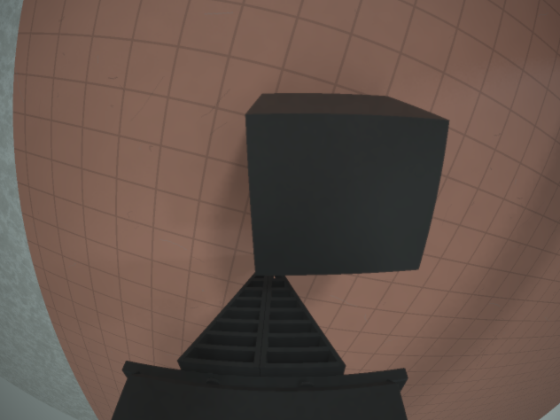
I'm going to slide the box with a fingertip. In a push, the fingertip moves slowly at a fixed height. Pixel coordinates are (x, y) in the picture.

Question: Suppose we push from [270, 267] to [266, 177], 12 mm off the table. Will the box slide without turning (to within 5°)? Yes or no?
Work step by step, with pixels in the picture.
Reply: In the picture, it goes mostly up.
The center of mass is at [334, 170]. Projected to the push's height, it's at [328, 156].
The push's line passes left of the center of mass.
Pushing up, left of the center of mass, turns it clockwise.
Answer: No
